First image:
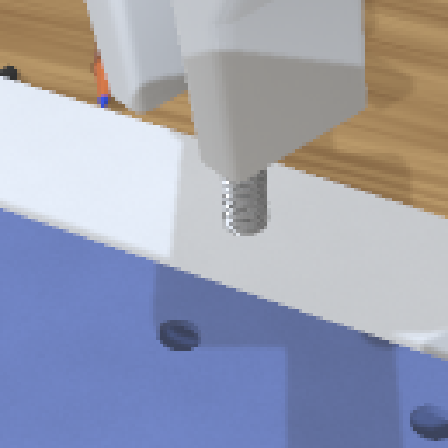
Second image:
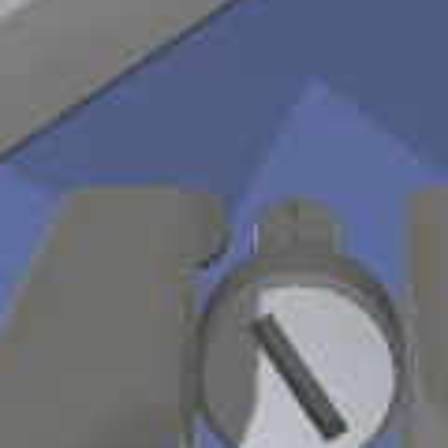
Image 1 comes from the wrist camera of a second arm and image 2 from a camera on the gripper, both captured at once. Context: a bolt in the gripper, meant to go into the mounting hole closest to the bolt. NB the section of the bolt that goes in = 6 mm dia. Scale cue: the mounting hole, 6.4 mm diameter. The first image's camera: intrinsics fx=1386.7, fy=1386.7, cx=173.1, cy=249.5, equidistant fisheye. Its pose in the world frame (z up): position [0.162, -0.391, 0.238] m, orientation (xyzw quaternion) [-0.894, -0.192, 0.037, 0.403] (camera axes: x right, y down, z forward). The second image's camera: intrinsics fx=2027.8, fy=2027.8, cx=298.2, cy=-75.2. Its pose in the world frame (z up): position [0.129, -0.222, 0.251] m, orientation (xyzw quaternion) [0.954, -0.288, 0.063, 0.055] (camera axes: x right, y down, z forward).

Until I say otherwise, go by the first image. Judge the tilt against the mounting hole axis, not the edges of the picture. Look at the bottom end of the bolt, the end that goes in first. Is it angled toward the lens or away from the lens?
toward

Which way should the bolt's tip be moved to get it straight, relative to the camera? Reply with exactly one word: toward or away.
away

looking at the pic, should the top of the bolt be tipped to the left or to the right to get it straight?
right

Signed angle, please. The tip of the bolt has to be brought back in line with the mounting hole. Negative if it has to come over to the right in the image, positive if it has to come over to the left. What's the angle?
8.6°

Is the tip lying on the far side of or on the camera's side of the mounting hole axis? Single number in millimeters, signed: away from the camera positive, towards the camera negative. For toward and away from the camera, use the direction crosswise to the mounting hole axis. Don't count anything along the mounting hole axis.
-0.8

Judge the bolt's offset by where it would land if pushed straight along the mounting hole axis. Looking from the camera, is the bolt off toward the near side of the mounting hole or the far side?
Near side
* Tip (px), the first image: (245, 223)
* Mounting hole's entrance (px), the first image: (179, 334)
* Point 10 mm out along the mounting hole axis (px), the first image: (186, 284)
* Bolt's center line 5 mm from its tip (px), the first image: (245, 191)
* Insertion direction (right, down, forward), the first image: [-0.09, 0.73, 0.67]
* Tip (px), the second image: (298, 237)
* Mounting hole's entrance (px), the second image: (189, 230)
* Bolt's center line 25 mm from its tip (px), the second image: (298, 370)
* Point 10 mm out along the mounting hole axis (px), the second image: (202, 260)
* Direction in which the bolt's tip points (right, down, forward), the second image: [0.00, -0.14, 0.99]
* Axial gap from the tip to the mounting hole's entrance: 23.2 mm
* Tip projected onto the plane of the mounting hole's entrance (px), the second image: (253, 171)
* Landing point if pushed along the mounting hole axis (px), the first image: (225, 345)

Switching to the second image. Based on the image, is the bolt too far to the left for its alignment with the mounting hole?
No

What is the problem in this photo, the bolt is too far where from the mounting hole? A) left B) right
B
